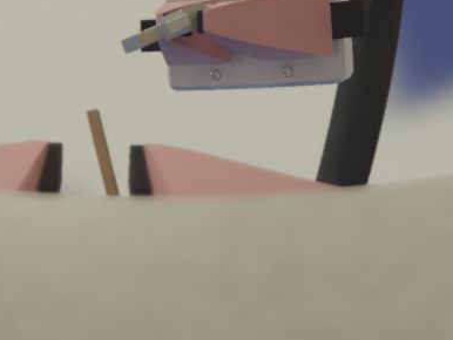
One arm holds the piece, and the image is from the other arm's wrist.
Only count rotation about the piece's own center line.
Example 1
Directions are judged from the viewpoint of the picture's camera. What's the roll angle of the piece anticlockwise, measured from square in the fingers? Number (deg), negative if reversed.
15
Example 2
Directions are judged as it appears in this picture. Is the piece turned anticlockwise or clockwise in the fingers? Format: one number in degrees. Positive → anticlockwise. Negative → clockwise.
15
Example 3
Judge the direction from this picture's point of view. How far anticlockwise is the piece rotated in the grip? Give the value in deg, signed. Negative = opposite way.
15
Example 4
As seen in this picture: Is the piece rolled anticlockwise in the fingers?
Yes
